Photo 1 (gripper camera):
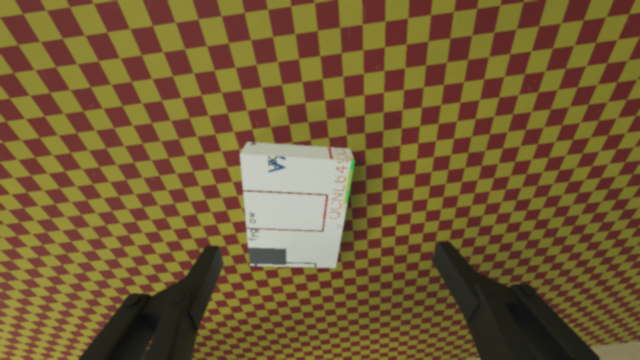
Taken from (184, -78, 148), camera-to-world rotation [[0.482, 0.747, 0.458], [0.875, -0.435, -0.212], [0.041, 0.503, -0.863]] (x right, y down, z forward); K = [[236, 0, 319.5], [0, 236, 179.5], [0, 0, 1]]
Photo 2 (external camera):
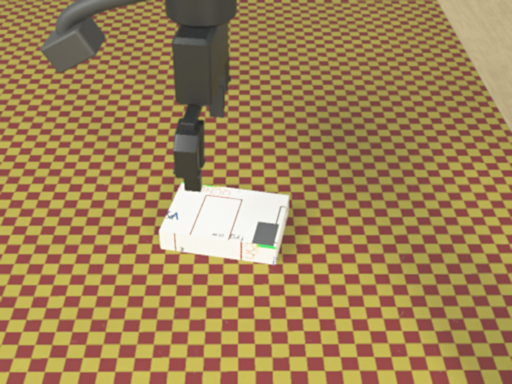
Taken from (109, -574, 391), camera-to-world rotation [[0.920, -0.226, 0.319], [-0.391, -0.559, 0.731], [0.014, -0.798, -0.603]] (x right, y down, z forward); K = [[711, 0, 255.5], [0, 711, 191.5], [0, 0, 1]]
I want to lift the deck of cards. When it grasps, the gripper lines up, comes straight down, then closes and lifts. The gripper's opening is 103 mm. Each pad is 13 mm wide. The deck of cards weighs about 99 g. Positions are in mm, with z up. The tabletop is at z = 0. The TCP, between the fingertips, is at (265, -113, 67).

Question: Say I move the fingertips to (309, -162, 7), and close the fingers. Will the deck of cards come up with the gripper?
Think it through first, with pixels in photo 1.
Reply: Open fingertips: (234, 252) and (358, 250)
Their height above the table: 7 mm
Way in: clear.
The fingers overlap it by 12 mm from their tips.
Width at the pads: 67 mm
Once gripped, the pads press on it head-on.
Weight: about 99 g
Center of mass: (296, 211), 44 mm horizontally from the middle of where it's gripped
The pads can hold that.
Answer: Yes.

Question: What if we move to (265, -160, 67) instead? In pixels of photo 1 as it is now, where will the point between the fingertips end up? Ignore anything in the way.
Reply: (252, 286)

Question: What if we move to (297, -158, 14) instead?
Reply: (293, 246)

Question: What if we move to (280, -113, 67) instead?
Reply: (343, 271)
